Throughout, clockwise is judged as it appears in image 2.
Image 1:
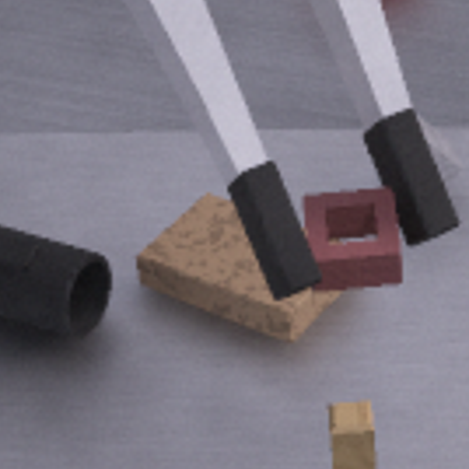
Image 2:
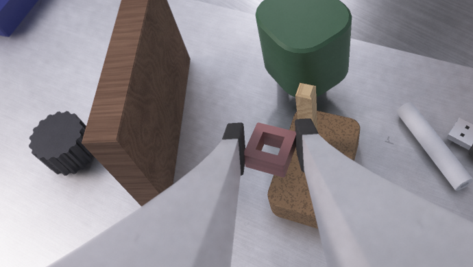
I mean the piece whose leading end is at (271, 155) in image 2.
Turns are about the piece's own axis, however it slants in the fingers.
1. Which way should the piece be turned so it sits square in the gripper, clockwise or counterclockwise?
Counterclockwise
